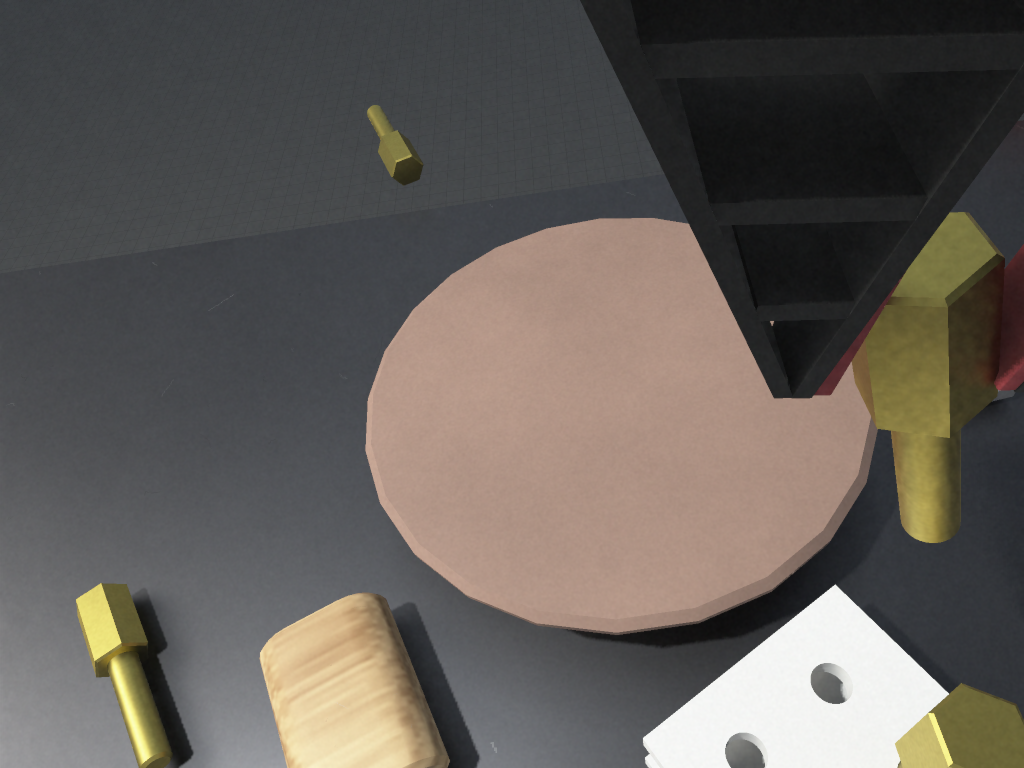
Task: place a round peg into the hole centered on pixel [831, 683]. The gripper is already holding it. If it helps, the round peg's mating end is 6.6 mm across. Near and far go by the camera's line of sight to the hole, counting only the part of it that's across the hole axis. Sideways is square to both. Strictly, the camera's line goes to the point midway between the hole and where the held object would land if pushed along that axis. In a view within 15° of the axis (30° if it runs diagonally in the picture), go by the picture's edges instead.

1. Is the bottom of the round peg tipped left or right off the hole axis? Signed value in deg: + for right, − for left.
14

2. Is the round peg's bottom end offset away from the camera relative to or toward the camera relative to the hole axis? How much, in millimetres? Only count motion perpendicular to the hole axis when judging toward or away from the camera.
away, 8 mm

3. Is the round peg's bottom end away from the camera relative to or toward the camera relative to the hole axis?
away

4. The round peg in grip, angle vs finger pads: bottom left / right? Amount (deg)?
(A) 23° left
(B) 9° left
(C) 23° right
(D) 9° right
C
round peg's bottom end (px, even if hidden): (930, 522)
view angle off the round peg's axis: 29°
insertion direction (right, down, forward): [0.17, 0.60, 0.78]
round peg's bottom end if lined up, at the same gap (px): (899, 571)
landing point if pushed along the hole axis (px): (855, 645)
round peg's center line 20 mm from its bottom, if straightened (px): (982, 435)
